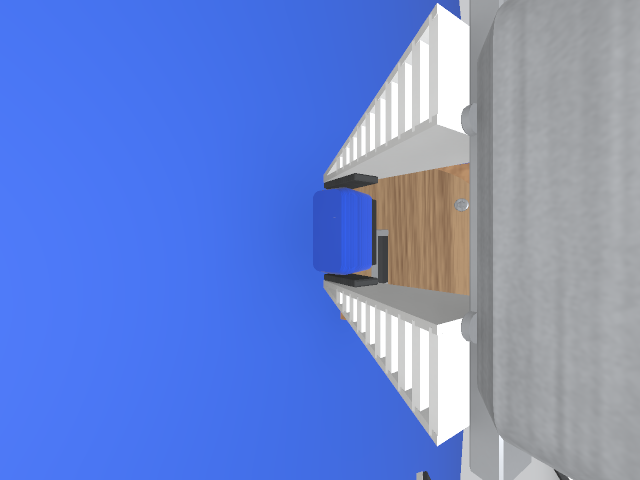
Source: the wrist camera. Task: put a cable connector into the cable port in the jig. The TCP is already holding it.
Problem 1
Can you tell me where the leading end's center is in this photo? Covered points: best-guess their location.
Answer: (368, 232)
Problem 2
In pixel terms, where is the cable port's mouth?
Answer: (379, 259)
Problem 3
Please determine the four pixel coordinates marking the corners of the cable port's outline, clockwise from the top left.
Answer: (371, 229), (388, 229), (388, 291), (371, 289)
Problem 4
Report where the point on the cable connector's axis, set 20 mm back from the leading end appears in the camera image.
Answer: (347, 231)
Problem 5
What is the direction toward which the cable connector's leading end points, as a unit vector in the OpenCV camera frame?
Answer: [0.58, 0.00, 0.81]
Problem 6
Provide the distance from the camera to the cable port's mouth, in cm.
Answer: 13.3 cm
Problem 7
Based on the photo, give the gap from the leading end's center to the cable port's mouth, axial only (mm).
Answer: 9.8
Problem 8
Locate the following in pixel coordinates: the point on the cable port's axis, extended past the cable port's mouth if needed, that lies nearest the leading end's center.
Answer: (371, 261)
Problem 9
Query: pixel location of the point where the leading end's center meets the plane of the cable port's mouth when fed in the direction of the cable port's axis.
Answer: (376, 233)
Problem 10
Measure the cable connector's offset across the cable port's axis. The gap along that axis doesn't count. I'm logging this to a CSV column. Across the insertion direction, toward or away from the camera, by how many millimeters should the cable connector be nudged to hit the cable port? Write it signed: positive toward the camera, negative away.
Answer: 0.8
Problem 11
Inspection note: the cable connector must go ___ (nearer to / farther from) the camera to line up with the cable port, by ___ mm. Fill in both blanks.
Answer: Nearer to, 0.8 mm
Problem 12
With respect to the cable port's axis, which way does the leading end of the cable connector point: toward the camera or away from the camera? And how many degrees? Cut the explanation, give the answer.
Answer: 0°
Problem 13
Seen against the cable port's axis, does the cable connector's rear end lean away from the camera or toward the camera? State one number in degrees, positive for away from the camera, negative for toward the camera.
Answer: 0
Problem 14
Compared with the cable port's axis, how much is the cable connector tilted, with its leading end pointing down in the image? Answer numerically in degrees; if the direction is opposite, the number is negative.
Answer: -1
